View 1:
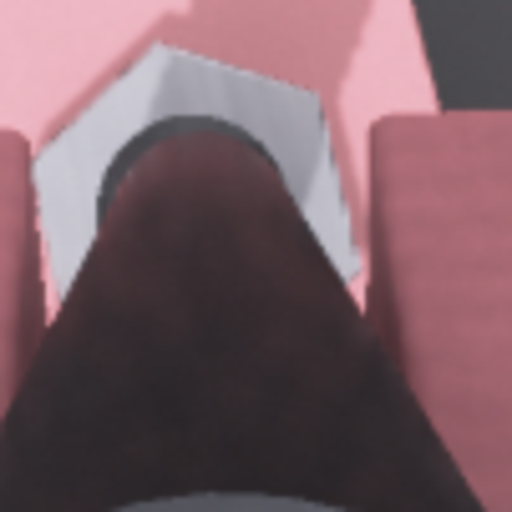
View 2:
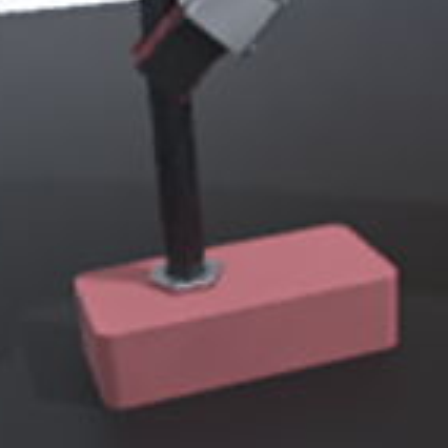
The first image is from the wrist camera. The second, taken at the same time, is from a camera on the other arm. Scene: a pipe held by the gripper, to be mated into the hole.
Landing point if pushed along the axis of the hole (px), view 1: [202, 221]
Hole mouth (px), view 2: [185, 269]
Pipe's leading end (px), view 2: [185, 259]
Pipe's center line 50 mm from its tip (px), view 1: [207, 323]
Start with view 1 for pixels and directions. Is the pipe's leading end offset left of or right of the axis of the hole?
Right
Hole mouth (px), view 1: [193, 216]
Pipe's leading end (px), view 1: [202, 225]
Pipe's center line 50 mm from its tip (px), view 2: [171, 116]
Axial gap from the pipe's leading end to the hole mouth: 3.4 mm
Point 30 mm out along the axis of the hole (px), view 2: [177, 186]
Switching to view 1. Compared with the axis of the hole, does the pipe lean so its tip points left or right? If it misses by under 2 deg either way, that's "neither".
neither
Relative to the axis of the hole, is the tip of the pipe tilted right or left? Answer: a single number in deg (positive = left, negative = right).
-0.5
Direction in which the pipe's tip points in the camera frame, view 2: [0.08, 0.92, 0.39]
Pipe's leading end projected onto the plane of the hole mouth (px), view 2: [186, 268]
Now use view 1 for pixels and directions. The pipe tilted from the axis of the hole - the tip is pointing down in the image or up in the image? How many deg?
0.0 deg
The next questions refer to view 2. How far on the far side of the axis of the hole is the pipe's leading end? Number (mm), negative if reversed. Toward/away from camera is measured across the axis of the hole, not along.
0.6
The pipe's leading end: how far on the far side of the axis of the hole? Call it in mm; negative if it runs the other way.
0.6
